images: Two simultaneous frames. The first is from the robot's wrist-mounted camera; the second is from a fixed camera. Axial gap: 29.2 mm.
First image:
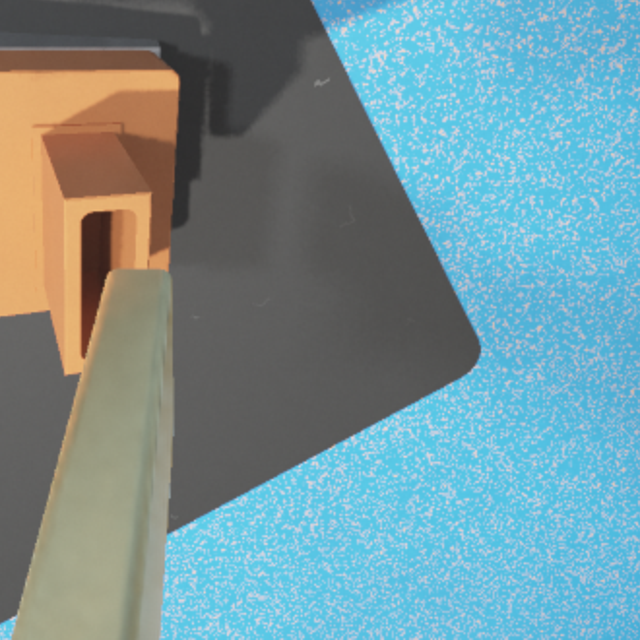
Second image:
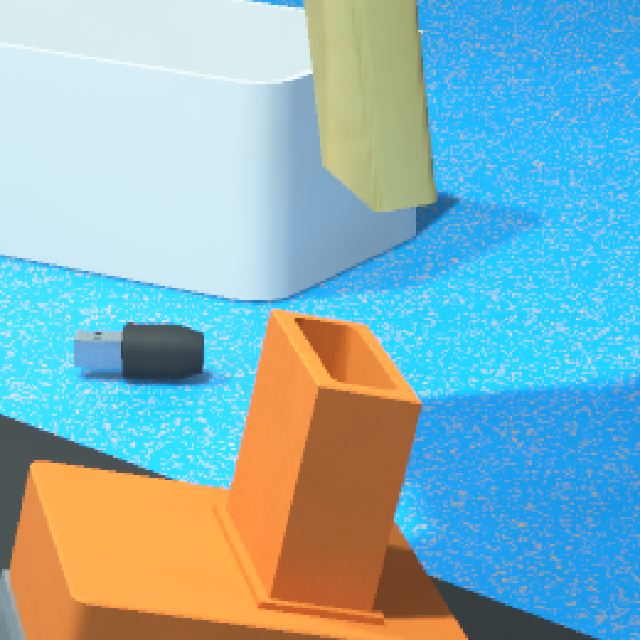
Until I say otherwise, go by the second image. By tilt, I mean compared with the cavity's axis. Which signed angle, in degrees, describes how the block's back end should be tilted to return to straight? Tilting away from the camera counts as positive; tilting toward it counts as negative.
+5°
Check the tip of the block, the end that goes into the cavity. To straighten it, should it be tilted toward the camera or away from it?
Toward the camera
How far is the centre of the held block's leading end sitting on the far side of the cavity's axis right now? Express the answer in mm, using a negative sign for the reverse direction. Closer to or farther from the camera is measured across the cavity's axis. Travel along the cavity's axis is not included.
3.4
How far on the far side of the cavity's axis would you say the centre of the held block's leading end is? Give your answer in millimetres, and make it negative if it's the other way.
3.4
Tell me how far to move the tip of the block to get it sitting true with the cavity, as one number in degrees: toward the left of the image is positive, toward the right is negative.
19°
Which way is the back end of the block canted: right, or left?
It's canted left.
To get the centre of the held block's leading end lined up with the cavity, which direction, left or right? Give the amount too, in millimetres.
1.0 mm right
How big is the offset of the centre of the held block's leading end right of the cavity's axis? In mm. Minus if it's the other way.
-1.0
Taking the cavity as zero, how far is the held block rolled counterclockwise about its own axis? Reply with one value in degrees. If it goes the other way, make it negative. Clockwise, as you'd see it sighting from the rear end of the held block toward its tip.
3
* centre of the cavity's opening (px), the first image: [107, 287]
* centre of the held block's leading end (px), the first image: [141, 358]
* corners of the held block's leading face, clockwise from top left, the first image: [106, 268], [172, 268], [173, 439], [114, 438]
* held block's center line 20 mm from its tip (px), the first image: [129, 443]
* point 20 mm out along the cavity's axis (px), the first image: [129, 343]
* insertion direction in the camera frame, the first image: [-0.34, -0.38, 0.86]
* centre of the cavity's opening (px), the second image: [344, 353]
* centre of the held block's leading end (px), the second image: [378, 182]
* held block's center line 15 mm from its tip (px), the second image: [368, 94]
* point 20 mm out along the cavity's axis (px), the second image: [371, 240]
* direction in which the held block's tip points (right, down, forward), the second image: [0.09, 0.90, 0.44]
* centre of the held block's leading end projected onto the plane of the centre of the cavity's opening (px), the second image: [339, 346]
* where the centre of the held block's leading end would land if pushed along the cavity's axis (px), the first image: [107, 273]
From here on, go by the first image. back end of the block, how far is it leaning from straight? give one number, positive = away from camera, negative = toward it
-7°
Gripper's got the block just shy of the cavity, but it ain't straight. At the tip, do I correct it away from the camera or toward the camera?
Toward
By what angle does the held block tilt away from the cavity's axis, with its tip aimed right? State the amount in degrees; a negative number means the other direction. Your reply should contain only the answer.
18
